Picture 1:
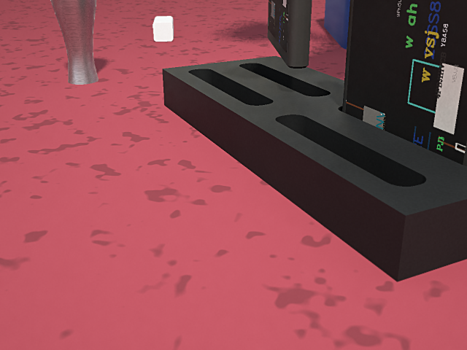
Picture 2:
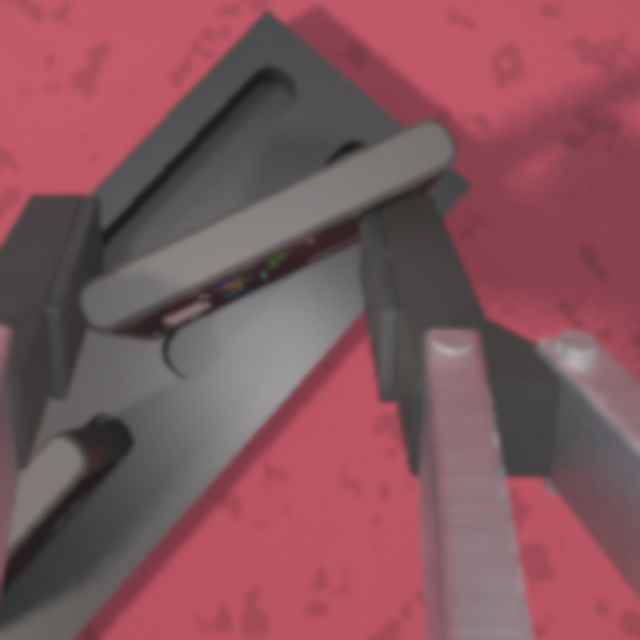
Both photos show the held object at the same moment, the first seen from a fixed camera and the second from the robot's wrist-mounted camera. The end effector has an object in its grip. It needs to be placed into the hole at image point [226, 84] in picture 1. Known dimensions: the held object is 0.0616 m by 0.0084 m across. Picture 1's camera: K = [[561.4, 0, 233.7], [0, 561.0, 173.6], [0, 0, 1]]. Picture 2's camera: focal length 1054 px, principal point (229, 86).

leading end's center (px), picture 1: (285, 51)
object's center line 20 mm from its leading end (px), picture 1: (287, 2)
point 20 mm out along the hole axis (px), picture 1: (226, 35)
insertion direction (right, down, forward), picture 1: [0.01, 0.92, 0.40]
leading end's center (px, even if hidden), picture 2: (272, 261)
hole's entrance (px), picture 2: (188, 177)
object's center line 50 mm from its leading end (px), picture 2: (269, 232)
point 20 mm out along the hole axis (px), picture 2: (180, 160)
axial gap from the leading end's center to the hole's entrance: 11.5 mm
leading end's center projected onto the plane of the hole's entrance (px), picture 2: (272, 267)
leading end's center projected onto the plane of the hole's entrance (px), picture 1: (285, 78)
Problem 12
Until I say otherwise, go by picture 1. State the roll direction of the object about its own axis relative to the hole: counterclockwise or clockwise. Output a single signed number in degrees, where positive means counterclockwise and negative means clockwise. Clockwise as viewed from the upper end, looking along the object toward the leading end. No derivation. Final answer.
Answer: -22
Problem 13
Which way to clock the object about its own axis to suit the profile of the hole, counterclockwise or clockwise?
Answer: counterclockwise
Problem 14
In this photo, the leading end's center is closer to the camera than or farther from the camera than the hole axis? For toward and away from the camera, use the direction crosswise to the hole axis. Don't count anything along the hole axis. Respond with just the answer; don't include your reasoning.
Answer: farther
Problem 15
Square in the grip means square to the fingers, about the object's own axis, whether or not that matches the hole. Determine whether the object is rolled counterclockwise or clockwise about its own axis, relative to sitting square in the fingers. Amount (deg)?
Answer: counterclockwise, 26 degrees
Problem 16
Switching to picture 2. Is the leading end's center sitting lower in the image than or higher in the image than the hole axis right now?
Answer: lower
